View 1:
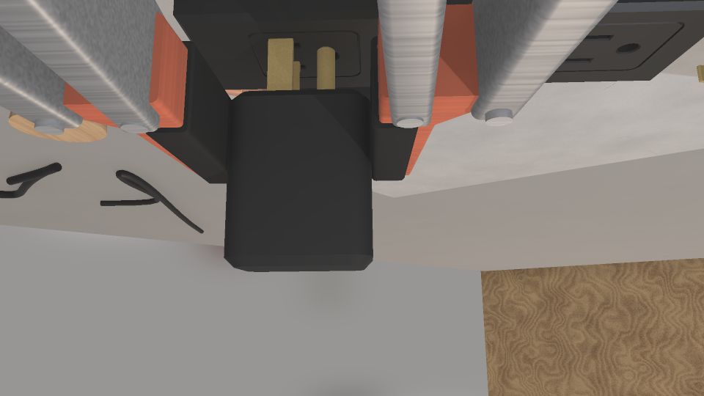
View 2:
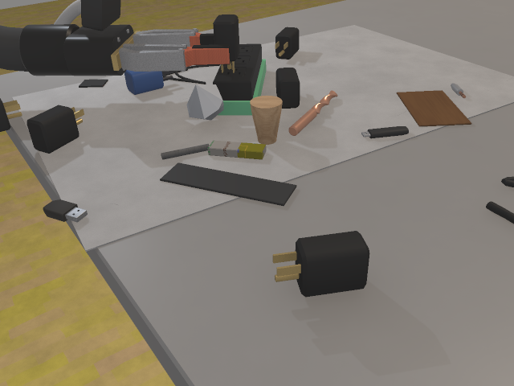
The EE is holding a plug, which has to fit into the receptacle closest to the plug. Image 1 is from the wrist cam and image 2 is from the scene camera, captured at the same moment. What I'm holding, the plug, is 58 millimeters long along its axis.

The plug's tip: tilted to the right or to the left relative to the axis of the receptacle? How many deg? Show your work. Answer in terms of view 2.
Tip at (228, 70)
50 mm back along its center line: (226, 25)
If it were straight, that would be at (225, 25)
The difference has a component of 0.3 px to the right
At about 0.92 px/mm, that's 0.3 / 0.92 = 0.3 mm
Its tail end leans asin(0.3 / 50) = 0° that way
So: 0°
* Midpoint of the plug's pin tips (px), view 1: (304, 50)
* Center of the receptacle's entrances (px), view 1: (307, 56)
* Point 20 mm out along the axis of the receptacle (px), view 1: (307, 124)
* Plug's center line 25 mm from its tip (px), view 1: (303, 139)
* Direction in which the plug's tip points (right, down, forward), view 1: [-0.01, -0.98, 0.20]
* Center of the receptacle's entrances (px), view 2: (234, 71)
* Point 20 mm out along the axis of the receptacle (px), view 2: (233, 54)
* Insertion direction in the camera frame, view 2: [0.04, 0.84, 0.54]
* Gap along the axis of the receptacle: 1.3 mm
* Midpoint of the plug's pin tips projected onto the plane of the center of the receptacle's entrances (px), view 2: (228, 71)
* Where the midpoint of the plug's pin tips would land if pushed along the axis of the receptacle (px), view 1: (304, 46)
